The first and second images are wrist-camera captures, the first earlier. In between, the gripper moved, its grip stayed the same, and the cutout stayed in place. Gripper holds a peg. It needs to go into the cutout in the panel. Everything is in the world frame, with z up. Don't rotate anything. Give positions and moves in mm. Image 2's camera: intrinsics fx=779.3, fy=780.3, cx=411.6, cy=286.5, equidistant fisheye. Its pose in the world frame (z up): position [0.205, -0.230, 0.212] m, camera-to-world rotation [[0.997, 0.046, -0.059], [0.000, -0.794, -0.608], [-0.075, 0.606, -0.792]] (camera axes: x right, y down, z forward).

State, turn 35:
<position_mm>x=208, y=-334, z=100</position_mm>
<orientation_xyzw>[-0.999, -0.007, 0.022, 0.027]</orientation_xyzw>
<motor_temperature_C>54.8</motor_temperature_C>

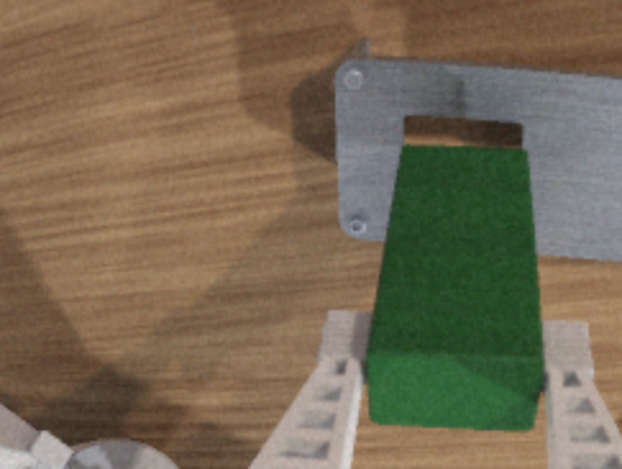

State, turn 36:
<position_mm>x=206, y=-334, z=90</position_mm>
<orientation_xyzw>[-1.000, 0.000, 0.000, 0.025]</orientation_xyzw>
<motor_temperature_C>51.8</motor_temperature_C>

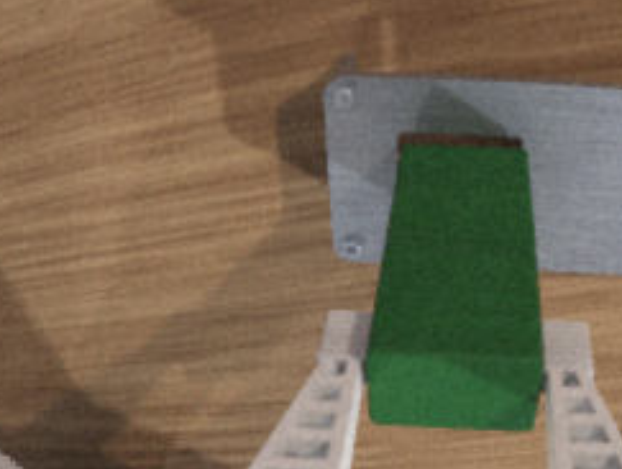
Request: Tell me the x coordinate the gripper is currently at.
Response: 206

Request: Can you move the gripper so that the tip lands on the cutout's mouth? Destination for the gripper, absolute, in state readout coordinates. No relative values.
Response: x=205, y=-333, z=87

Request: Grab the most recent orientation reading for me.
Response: [-1.000, 0.000, 0.000, 0.025]

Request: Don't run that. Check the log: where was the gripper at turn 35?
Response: x=208, y=-334, z=100
